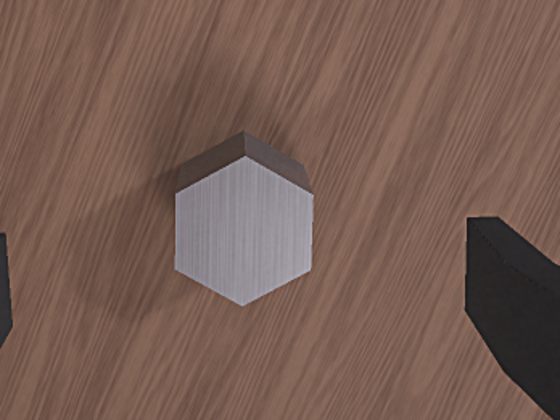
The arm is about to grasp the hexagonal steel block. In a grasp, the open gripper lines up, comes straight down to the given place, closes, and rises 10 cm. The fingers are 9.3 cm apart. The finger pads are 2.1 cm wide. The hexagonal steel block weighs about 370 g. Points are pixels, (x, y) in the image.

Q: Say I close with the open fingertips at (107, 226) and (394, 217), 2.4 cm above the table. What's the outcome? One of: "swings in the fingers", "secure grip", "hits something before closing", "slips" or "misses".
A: secure grip
